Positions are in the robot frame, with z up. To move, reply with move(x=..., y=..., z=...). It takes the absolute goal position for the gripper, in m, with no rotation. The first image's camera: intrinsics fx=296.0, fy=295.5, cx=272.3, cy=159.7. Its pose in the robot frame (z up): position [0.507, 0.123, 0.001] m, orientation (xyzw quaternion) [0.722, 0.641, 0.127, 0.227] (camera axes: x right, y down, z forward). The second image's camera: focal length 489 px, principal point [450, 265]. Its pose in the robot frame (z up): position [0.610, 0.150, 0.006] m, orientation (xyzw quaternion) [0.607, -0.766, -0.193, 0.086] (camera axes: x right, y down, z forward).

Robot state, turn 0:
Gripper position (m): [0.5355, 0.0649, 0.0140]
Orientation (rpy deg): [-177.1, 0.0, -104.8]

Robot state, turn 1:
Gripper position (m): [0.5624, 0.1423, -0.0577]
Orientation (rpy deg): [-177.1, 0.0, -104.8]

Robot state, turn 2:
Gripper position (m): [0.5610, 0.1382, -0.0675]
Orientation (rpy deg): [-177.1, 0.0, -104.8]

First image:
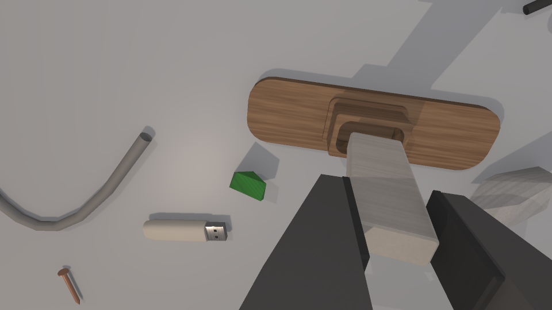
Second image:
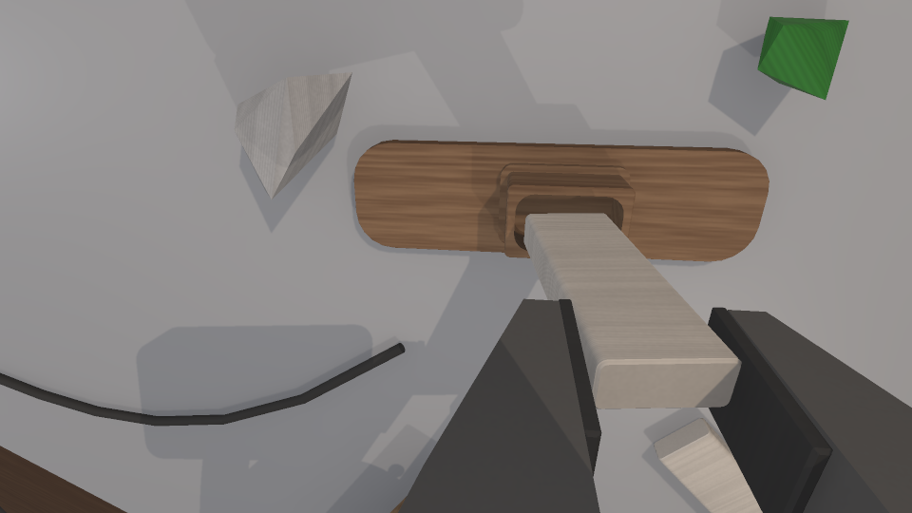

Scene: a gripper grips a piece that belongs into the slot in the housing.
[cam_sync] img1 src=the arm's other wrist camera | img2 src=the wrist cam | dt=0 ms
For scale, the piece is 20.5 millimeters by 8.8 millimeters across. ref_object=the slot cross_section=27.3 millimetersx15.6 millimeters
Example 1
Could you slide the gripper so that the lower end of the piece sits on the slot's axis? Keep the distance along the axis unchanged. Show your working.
Now at [0.5610, 0.1382, -0.0675]
Move by [-0.0004, -0.0011, 0.0000]
x: 0.5610 - 0.0004 = 0.5606
y: 0.1382 - 0.0011 = 0.1371
z: -0.0675 + 0.0000 = -0.0675
Final answer: move(x=0.5606, y=0.1371, z=-0.0675)
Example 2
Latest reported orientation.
[-177.1, 0.0, -104.8]
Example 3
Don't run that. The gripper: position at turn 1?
[0.5624, 0.1423, -0.0577]
